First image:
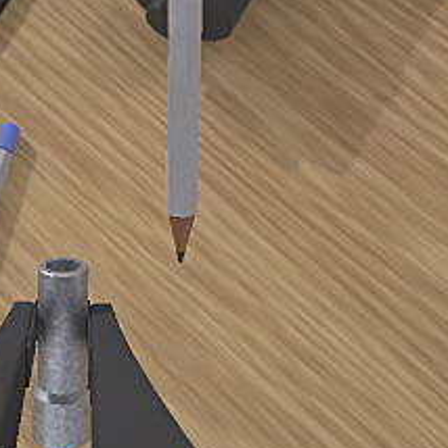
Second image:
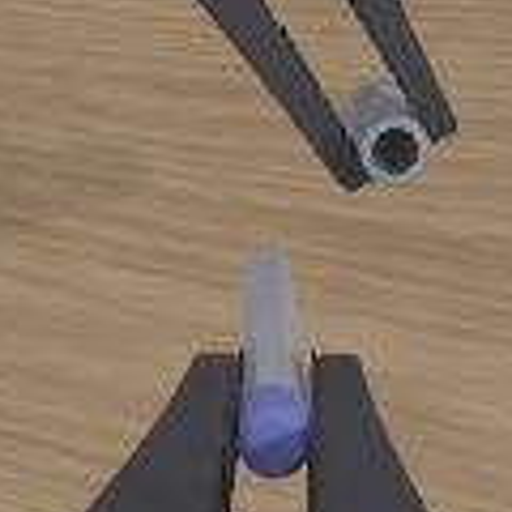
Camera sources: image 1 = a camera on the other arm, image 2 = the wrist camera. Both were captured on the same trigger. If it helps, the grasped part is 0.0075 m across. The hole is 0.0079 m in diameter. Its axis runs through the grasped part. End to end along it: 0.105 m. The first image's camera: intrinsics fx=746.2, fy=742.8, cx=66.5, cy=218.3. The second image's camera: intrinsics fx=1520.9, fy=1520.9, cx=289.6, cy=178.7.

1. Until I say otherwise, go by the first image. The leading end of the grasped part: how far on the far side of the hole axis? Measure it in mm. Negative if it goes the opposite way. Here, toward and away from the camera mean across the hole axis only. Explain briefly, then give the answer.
Leading end at [180, 262], hole at [62, 265]
Gap along the axis ≈ 0.2 mm
Pushed straight in, it lands at [180, 263]
Its miss has a component of 7.1 px away from the camera
Scale that way ≈ 1.52 px/mm
Offset = 7.1 / 1.52 = 4.7 mm
Answer: 4.7

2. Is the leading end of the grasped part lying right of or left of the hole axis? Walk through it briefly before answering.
Leading end at [180, 262], hole at [62, 265]
Gap along the axis ≈ 0.2 mm
Pushed straight in, it lands at [180, 263]
Its miss has a component of 117.5 px right
Scale that way ≈ 4.35 px/mm
Offset = 117.5 / 4.35 = 27.0 mm
Answer: Right
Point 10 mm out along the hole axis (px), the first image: [63, 224]
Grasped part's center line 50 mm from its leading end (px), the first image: [184, 42]
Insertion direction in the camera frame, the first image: [-0.01, 0.96, 0.30]
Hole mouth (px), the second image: [395, 151]
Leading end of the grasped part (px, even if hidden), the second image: [265, 249]
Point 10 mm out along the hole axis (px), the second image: [399, 161]
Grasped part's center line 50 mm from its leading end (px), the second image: [268, 318]
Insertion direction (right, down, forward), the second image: [0.00, -0.18, 0.98]
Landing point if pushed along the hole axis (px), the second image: [265, 249]

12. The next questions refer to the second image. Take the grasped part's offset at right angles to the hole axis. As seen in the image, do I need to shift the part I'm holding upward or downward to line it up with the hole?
upward
